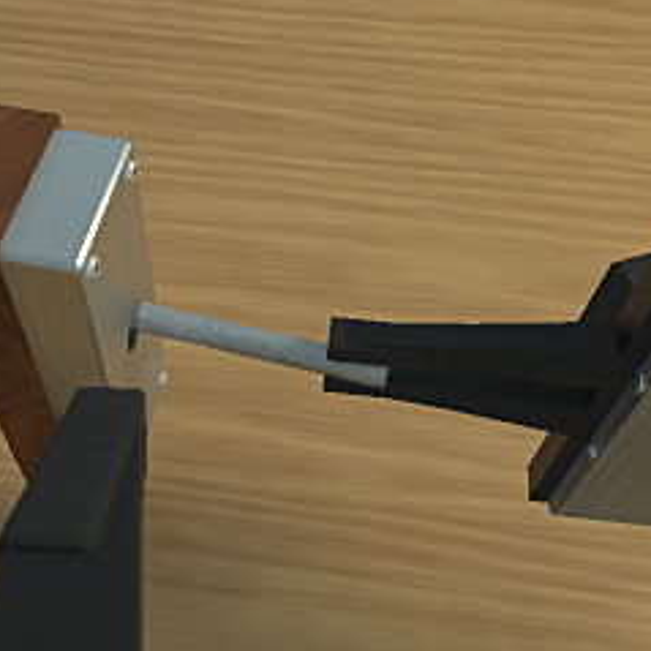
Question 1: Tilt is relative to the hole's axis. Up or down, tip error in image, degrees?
Up 2°

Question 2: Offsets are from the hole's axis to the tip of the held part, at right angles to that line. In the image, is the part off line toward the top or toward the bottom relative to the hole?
Toward the top
